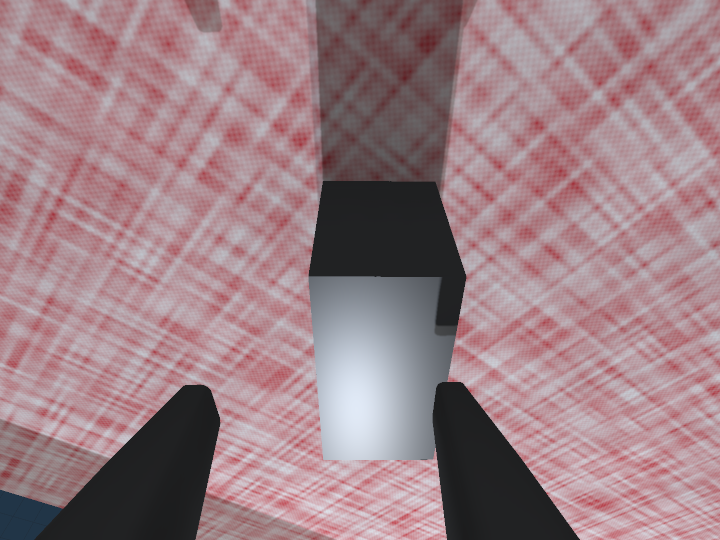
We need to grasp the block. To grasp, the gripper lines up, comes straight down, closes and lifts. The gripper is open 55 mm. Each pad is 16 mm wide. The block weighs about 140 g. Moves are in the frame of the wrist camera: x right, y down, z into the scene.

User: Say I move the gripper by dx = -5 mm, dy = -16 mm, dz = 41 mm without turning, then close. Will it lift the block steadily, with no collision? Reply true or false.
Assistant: false

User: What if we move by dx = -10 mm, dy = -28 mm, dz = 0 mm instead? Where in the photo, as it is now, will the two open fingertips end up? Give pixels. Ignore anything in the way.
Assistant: (175, 294) and (394, 291)

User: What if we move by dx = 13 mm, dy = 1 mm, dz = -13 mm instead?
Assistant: (256, 424) and (504, 421)

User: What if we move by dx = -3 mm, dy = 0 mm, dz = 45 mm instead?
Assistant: (249, 365) and (405, 363)

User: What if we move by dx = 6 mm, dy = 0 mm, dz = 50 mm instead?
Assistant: (275, 362) and (426, 360)
